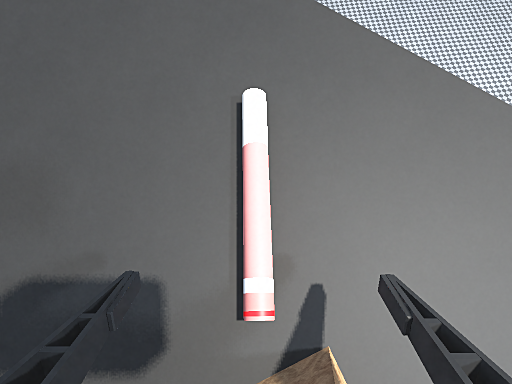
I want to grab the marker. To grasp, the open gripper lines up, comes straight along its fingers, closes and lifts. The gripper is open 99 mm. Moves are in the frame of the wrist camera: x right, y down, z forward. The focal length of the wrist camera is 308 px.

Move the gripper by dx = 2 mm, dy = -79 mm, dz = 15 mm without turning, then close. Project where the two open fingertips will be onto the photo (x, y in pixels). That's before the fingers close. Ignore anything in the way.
(157, 100) and (371, 101)

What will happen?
The fingers miss it, and close on air.

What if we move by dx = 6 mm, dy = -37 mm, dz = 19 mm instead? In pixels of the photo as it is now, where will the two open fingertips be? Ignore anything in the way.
(168, 191) and (375, 193)

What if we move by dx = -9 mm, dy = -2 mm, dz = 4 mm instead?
(122, 272) and (353, 276)

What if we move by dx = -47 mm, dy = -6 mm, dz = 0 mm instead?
(29, 263) and (266, 267)

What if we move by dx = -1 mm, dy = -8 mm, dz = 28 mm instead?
(159, 248) and (354, 250)

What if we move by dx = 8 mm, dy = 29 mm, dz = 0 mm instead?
(158, 347) and (397, 351)

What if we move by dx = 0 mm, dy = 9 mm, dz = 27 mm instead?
(160, 281) and (357, 284)
